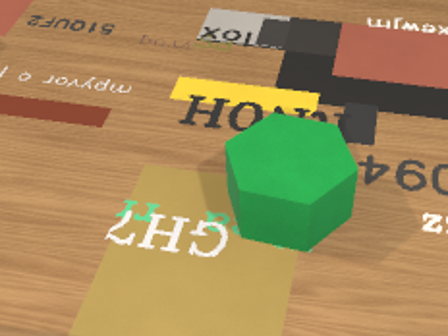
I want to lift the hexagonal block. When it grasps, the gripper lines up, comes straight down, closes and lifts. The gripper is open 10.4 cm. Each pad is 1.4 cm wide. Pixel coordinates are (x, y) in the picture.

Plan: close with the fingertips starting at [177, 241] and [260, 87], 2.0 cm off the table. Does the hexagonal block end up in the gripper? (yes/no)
no
